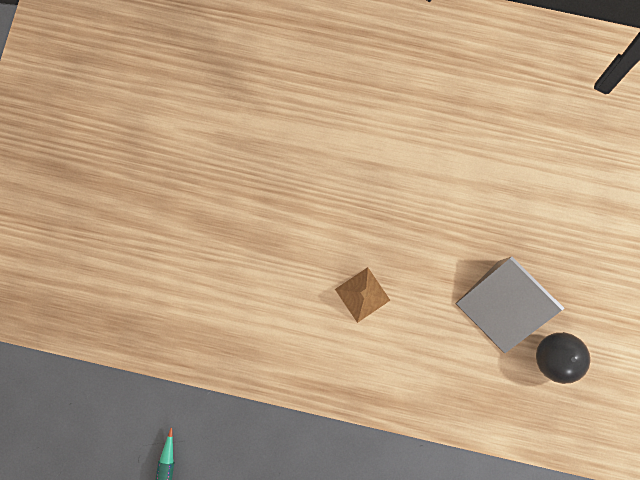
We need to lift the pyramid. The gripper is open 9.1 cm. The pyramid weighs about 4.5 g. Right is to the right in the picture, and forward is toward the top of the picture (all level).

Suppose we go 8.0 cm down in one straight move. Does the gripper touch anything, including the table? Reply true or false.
false
